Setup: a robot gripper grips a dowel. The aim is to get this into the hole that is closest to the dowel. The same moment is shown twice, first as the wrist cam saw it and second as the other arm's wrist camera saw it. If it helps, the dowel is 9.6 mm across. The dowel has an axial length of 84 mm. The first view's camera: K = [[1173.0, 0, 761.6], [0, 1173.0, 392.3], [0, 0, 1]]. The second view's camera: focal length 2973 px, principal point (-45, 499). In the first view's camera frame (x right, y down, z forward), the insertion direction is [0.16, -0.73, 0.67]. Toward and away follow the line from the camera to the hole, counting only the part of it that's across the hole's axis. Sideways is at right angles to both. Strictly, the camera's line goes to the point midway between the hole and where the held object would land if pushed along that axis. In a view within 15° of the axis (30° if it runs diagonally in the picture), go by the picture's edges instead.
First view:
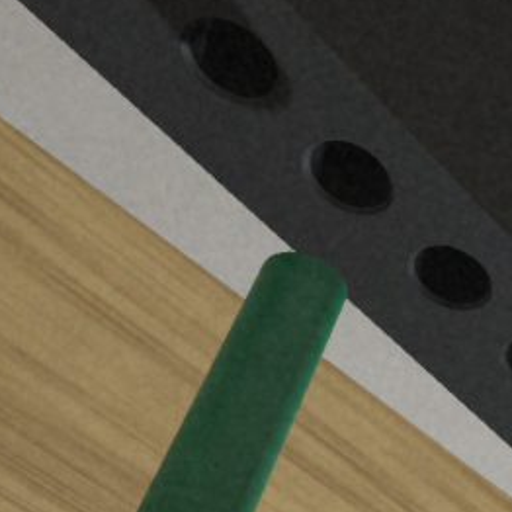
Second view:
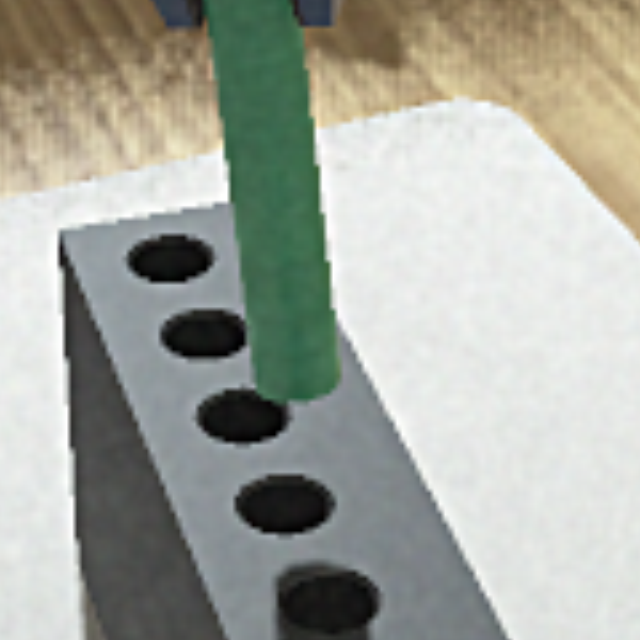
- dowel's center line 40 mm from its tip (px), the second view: (258, 52)
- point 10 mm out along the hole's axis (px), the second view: (284, 431)
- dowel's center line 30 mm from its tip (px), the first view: (205, 494)
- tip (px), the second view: (298, 379)
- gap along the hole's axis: 14 mm
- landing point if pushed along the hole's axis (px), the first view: (354, 204)
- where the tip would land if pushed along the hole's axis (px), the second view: (298, 483)
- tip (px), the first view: (304, 283)
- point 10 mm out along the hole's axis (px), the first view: (313, 231)

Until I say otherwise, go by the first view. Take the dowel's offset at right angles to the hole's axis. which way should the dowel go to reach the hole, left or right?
left
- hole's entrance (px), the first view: (348, 178)
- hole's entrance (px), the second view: (284, 504)

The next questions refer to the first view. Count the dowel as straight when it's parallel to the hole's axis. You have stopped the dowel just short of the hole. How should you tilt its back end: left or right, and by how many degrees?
Left, 5°

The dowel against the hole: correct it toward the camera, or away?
toward the camera

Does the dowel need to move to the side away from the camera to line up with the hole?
No

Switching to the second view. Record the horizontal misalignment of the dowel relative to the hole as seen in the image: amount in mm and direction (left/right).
2 mm right

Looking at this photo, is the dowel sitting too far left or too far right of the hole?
It's sitting too far right.
